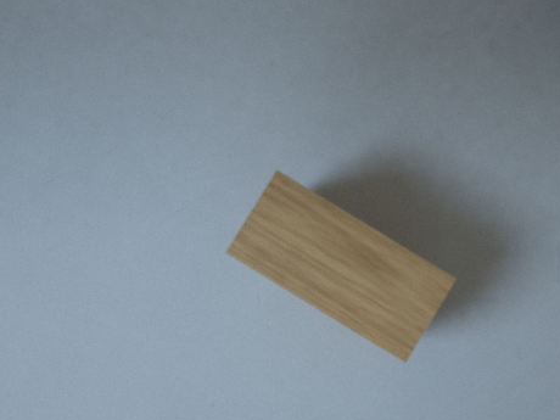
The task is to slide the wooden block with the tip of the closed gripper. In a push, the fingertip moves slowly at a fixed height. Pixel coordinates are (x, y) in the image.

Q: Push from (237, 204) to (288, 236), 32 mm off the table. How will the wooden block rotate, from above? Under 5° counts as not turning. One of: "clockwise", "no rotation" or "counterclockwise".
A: no rotation
